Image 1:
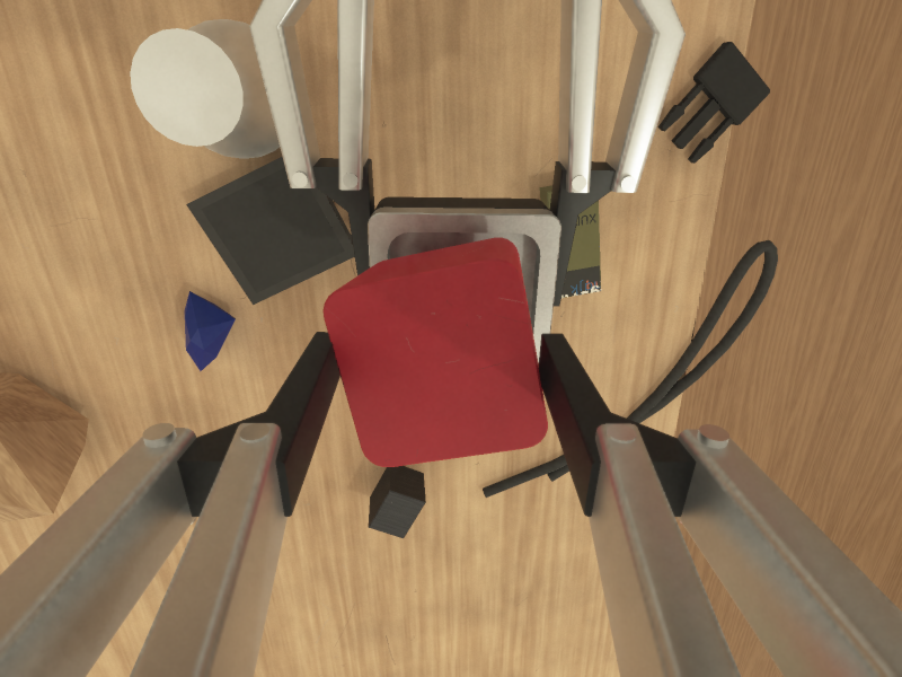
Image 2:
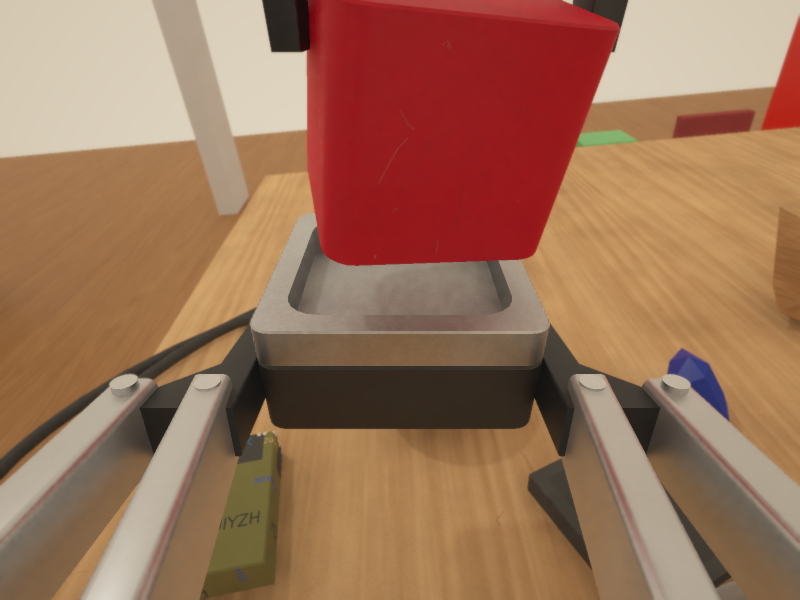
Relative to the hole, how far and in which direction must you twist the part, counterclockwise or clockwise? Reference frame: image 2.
Twist it 13° clockwise.
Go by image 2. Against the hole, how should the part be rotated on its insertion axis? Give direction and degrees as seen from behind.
Clockwise 13°
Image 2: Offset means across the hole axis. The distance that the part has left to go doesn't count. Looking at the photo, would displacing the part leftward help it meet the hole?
Yes
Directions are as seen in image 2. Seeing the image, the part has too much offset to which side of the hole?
The right
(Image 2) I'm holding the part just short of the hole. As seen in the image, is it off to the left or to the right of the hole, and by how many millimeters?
To the right, 3.0 mm
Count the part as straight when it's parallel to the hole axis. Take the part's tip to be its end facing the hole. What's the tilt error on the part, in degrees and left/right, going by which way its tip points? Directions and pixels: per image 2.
7° left
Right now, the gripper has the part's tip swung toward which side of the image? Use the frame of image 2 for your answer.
Left
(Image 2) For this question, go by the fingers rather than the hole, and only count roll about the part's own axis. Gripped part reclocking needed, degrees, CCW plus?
-13°
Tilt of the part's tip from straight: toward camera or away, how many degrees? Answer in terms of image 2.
Away, 8°
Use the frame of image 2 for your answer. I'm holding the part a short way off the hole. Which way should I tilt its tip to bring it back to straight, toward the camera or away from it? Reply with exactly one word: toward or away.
toward
